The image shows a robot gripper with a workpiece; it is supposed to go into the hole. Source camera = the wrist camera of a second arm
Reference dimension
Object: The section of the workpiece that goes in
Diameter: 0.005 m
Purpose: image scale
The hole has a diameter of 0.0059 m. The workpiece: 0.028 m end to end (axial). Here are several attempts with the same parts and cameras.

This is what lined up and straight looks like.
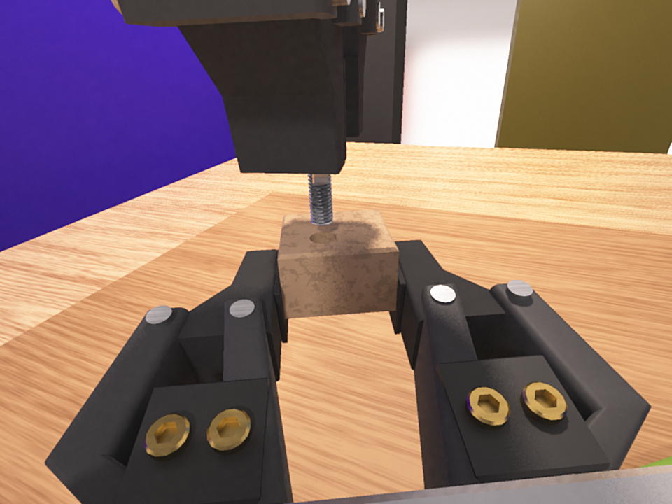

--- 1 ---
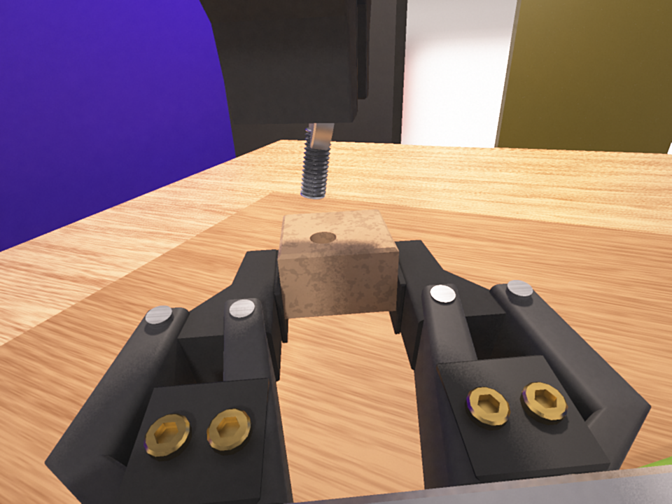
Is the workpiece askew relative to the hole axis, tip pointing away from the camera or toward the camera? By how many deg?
Toward, 3 degrees
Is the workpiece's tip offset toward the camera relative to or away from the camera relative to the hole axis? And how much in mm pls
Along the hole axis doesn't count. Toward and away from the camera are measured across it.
Toward, 6.5 mm
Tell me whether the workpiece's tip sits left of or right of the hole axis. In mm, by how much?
Left, 1.6 mm
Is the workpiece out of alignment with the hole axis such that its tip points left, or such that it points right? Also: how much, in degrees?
Left, 9 degrees

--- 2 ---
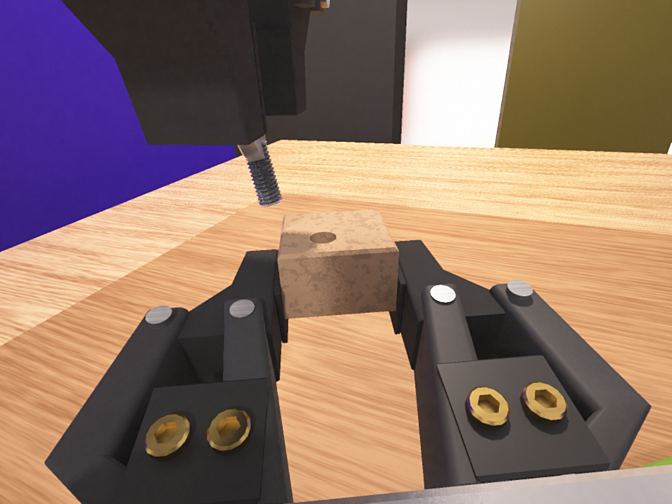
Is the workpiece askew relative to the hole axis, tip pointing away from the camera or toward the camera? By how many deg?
Toward, 5 degrees
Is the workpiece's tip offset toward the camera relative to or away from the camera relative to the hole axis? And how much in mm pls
Toward, 1.1 mm
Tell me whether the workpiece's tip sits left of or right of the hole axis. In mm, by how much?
Left, 10.2 mm
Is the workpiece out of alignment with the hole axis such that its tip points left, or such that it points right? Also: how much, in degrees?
Right, 9 degrees

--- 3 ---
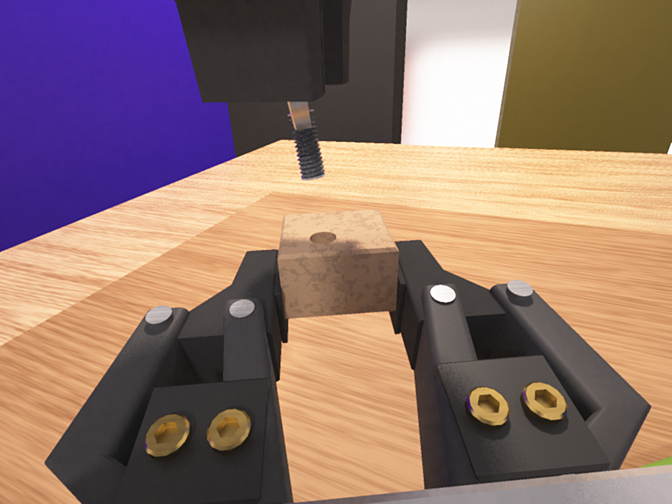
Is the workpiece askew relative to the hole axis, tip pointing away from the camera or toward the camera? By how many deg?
Toward, 7 degrees
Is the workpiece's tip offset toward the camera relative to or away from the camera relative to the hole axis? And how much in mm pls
Toward, 4.2 mm
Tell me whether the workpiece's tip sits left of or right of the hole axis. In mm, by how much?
Left, 1.2 mm
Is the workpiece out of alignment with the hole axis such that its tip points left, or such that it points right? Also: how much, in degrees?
Right, 8 degrees
